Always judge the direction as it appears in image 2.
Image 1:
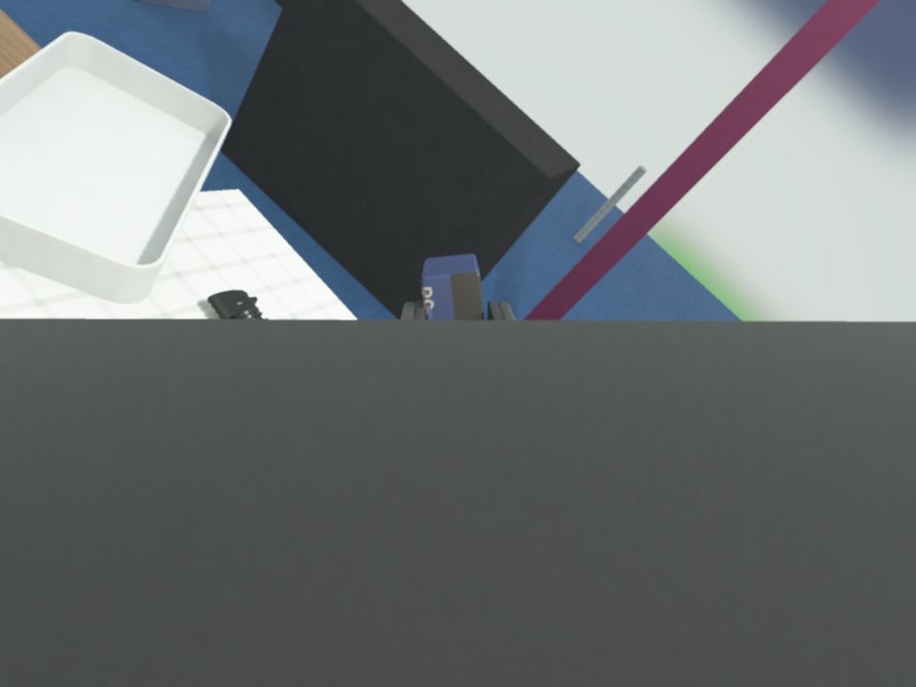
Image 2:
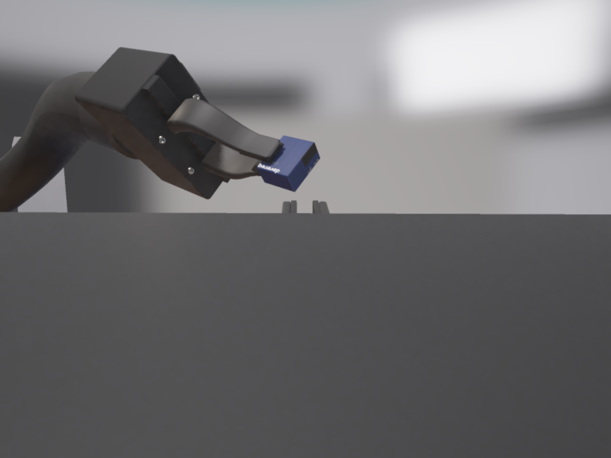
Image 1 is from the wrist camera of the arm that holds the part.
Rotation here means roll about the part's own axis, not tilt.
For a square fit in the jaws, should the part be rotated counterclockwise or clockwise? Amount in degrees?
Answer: counterclockwise, 7°
